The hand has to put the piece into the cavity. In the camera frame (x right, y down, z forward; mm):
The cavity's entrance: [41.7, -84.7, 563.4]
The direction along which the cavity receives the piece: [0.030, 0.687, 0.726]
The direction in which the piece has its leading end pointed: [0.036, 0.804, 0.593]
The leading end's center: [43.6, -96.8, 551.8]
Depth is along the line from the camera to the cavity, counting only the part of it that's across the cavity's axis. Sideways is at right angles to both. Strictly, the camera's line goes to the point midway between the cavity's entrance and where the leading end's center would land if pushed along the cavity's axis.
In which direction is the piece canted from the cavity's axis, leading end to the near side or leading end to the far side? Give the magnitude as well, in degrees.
Near side, 10 degrees
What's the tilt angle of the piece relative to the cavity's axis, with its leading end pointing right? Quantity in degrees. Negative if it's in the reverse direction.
1
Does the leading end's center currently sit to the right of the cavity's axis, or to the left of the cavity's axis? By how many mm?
Right, 2 mm
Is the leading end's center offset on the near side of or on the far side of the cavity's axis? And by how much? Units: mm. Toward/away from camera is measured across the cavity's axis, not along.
Far side, 1 mm
